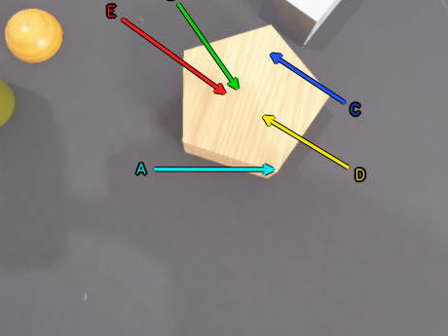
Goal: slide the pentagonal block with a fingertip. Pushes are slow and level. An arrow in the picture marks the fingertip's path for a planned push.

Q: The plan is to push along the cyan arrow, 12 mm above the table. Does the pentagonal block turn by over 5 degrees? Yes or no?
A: Yes
